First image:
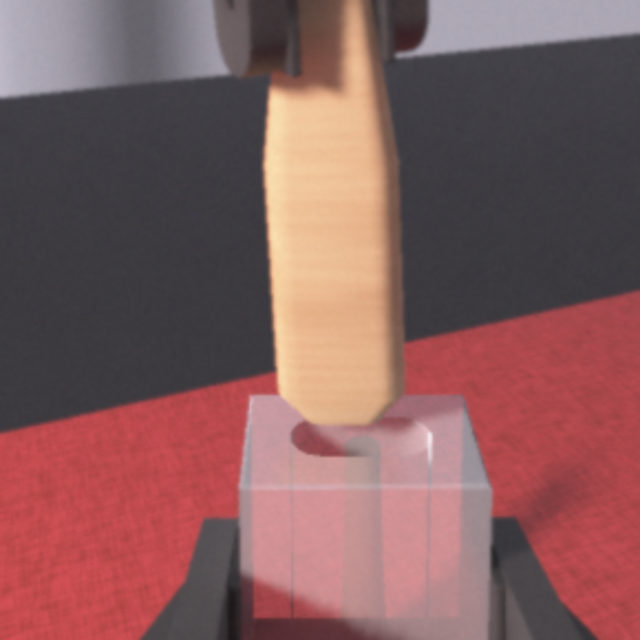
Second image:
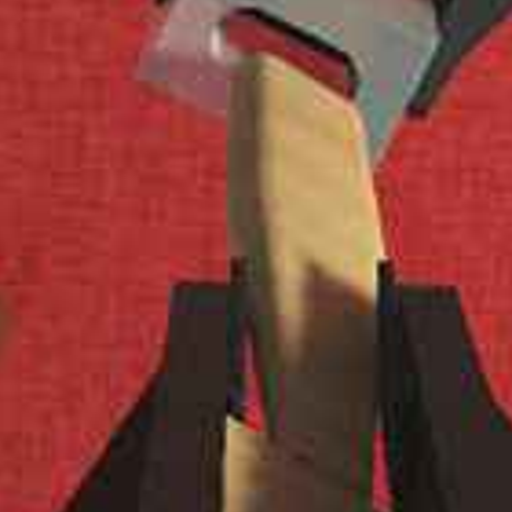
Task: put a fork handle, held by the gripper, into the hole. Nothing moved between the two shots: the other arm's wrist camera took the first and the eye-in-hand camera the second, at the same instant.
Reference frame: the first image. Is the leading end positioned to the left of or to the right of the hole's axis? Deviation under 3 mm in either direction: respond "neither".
neither
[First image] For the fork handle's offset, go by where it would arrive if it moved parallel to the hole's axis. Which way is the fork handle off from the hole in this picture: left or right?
left
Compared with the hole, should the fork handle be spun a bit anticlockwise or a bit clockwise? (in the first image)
anticlockwise
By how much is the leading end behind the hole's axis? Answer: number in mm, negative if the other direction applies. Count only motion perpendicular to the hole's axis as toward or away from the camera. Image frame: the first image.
+1.9
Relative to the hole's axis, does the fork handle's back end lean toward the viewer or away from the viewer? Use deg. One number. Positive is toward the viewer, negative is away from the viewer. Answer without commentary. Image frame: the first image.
+2.4
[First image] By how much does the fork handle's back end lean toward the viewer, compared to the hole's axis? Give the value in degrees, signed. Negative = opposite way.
+2.4
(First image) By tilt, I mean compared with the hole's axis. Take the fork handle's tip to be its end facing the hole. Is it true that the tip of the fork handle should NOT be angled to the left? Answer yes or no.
no
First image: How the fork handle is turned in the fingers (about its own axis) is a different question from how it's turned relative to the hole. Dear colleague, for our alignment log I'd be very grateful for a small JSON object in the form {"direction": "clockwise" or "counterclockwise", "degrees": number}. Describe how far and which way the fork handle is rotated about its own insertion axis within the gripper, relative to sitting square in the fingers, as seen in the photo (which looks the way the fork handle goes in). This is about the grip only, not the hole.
{"direction": "clockwise", "degrees": 31.2}
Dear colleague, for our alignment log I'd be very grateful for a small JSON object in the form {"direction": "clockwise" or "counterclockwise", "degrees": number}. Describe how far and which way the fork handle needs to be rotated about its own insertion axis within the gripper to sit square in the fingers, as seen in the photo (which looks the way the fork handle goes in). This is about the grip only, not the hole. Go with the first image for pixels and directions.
{"direction": "counterclockwise", "degrees": 31.2}
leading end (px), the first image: [342, 415]
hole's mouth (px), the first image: [360, 435]
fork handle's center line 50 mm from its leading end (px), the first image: [325, 49]
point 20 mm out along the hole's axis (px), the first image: [361, 292]
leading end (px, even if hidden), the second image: [295, 91]
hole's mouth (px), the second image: [285, 61]
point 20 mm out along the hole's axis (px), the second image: [278, 136]
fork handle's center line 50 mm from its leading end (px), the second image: [311, 327]
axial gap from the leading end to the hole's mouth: 1.7 mm
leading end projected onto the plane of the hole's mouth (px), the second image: [295, 85]
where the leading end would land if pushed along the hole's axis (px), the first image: [342, 427]
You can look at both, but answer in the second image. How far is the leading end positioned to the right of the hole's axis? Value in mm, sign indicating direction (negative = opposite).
+1.4
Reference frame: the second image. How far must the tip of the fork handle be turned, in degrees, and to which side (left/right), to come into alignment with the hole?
3.2 degrees, right
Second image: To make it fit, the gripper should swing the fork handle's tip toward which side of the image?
Right
